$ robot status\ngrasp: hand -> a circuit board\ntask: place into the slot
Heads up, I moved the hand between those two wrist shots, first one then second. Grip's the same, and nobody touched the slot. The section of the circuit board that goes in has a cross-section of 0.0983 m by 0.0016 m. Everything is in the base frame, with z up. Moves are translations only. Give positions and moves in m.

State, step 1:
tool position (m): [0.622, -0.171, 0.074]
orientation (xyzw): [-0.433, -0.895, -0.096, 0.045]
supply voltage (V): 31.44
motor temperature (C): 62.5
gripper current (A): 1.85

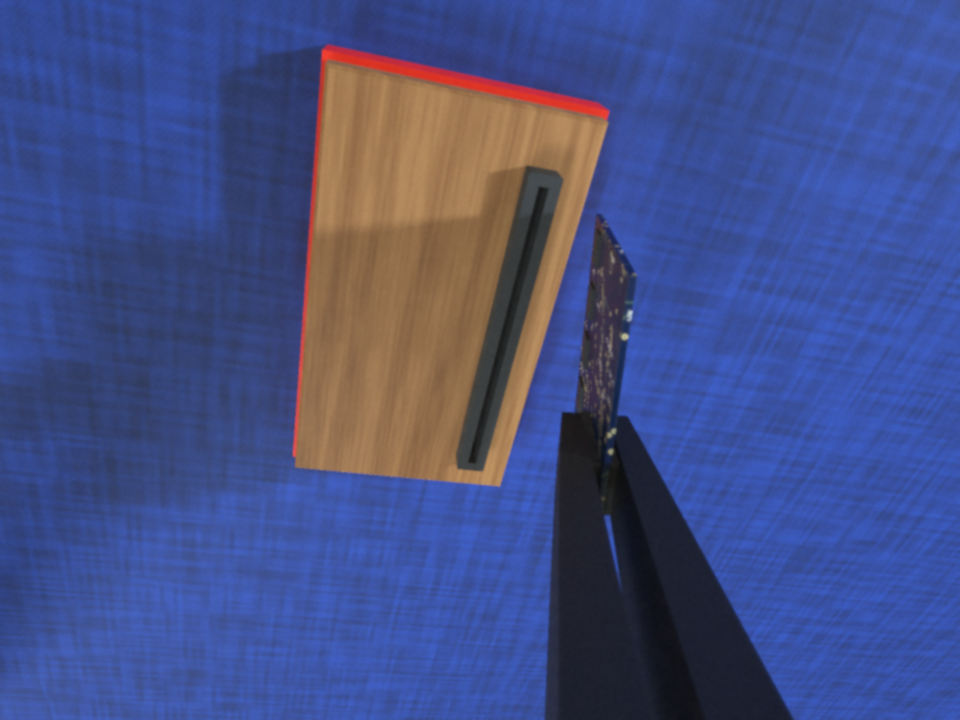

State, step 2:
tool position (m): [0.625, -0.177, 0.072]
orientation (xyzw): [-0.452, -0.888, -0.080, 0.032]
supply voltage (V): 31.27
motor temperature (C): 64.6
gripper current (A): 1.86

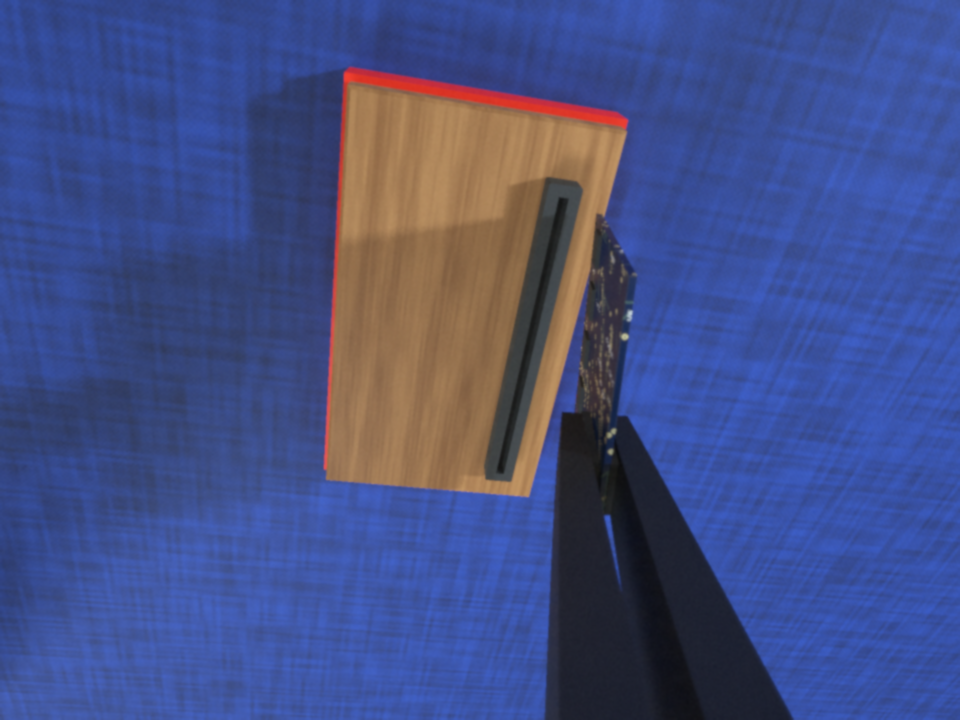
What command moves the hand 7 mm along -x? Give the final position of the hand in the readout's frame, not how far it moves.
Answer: [0.618, -0.177, 0.072]

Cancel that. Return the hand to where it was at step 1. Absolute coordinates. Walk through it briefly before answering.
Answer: Now at [0.625, -0.177, 0.072]
Move by [-0.003, 0.006, 0.002]
x: 0.625 - 0.003 = 0.622
y: -0.177 + 0.006 = -0.171
z: 0.072 + 0.002 = 0.074
=> [0.622, -0.171, 0.074]

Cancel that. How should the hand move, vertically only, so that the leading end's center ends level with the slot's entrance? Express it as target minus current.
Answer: [0.000, 0.000, -0.011]
